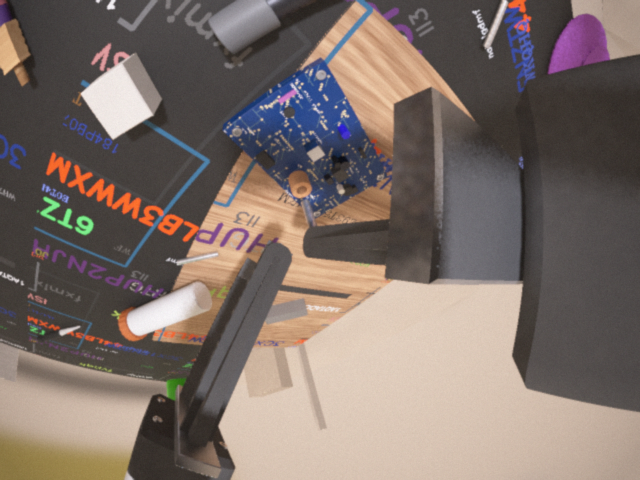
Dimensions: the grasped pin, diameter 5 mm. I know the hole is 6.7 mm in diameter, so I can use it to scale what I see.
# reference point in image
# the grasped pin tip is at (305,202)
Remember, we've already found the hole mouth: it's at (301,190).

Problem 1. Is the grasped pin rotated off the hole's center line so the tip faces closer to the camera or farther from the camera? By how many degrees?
closer, 3 deg

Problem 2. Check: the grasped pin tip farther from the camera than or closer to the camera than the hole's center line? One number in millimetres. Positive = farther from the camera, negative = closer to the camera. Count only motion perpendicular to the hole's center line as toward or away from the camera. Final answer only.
-1.1

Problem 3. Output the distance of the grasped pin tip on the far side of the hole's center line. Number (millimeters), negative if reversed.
-1.1

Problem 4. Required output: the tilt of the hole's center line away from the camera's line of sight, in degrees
43 deg

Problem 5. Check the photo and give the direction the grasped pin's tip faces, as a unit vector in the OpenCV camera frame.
[-0.26, -0.80, 0.55]

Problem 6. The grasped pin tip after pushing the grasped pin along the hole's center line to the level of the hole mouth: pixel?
(301,189)

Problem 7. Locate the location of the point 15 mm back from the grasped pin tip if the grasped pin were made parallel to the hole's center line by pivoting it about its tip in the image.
(311,221)
